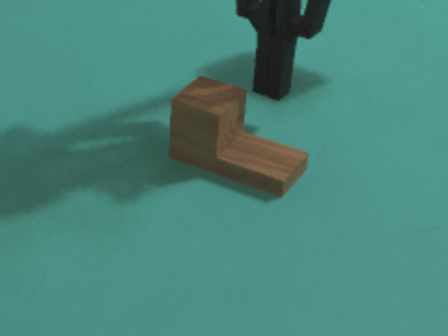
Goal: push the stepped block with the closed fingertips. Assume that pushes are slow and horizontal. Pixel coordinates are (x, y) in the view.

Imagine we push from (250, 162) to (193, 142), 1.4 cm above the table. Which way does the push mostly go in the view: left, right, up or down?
left

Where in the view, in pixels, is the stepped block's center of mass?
(222, 135)

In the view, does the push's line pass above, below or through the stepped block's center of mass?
Below it

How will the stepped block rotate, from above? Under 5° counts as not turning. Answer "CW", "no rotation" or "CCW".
CW
